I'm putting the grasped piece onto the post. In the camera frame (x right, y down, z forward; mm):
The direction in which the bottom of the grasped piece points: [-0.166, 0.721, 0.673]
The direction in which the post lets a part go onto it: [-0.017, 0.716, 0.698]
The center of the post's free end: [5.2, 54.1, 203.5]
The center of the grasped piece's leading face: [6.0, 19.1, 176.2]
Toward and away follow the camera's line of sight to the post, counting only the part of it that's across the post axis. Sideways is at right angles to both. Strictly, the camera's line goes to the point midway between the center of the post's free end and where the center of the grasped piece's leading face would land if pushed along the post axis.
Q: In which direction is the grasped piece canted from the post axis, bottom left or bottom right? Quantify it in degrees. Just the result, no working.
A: Left, 8°

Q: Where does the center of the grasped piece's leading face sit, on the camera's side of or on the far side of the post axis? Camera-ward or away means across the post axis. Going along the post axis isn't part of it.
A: Far side

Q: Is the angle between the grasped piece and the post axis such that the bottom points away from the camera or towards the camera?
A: Towards
